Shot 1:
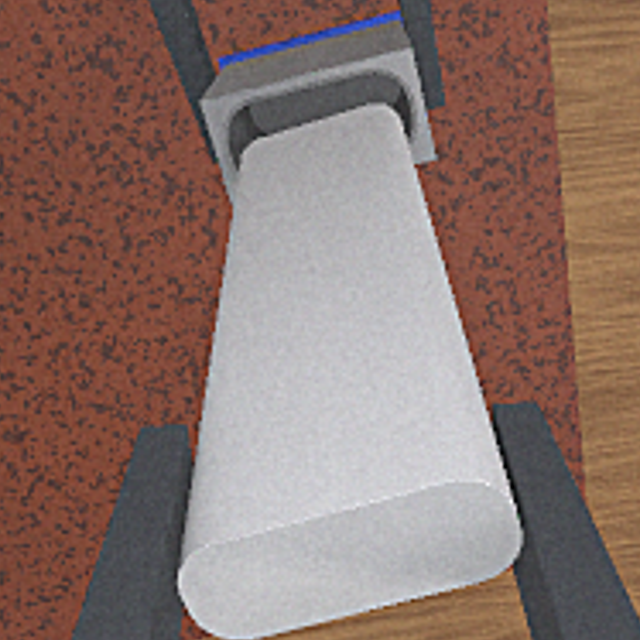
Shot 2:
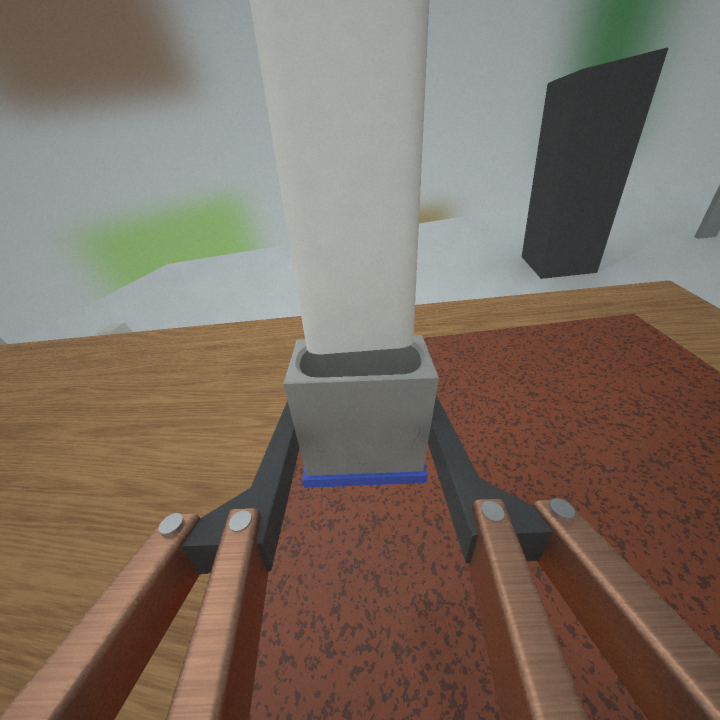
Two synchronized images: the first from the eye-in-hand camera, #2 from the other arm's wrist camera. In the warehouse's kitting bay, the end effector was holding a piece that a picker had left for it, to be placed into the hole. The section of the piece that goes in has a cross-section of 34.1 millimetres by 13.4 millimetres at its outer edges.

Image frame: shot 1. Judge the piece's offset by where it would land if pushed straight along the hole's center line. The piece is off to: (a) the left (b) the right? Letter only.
b
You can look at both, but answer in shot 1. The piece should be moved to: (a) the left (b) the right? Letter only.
a
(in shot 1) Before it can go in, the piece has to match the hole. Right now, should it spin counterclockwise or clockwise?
clockwise
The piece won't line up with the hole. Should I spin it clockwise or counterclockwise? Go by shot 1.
Spin it 3° clockwise.
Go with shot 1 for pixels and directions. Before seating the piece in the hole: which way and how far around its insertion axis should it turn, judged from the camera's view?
clockwise 3°
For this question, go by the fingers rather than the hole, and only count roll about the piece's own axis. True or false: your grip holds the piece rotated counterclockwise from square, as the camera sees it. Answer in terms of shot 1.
True
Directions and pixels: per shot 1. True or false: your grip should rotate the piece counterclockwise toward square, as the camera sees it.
False
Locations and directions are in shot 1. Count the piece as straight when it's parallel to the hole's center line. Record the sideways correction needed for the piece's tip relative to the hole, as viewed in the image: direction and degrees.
Right, 2°
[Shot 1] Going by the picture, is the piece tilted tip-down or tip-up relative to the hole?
tip-up
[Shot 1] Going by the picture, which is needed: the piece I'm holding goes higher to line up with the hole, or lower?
higher
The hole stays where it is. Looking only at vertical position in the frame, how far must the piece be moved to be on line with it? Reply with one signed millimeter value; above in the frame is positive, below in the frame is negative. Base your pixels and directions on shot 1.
+4 mm
